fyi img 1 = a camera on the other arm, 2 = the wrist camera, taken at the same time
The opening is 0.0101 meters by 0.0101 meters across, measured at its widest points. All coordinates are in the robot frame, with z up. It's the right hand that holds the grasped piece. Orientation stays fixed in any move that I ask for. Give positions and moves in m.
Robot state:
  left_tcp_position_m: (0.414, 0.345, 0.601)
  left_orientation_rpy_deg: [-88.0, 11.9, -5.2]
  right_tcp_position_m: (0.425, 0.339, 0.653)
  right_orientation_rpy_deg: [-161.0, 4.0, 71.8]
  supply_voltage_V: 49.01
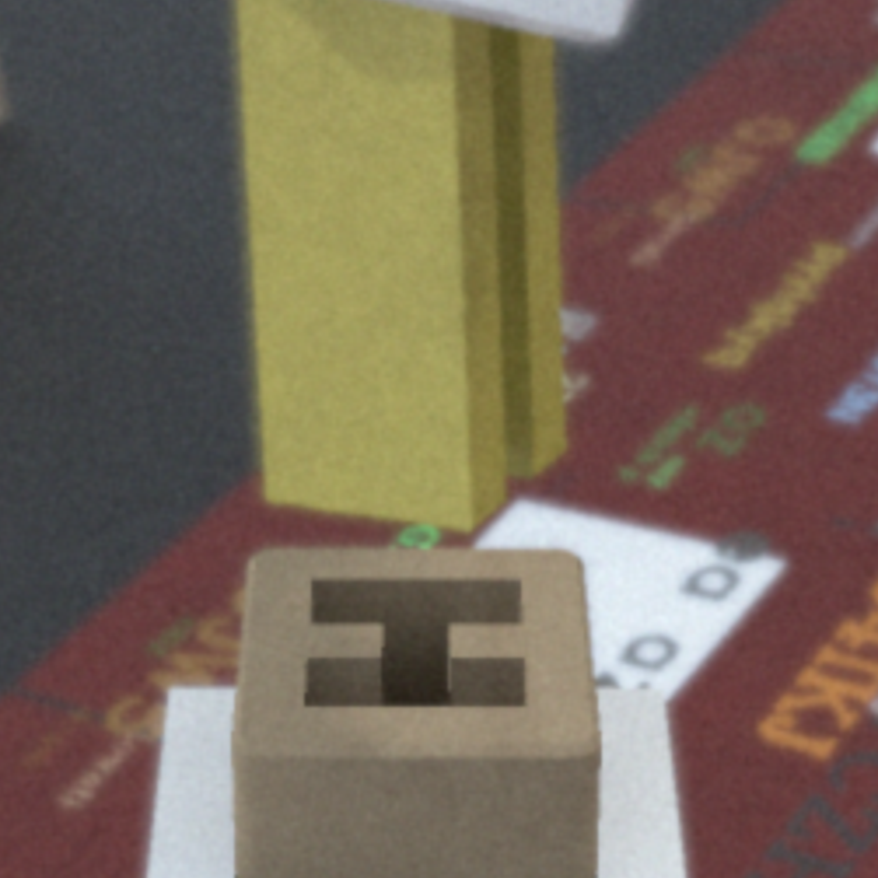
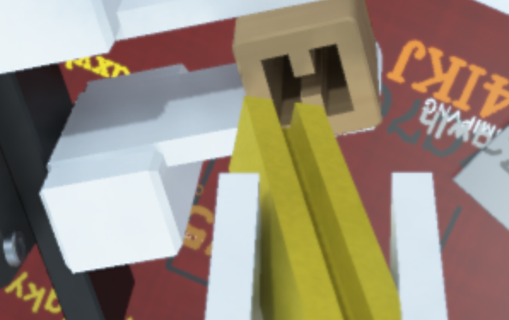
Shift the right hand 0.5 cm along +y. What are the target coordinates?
(0.425, 0.344, 0.653)
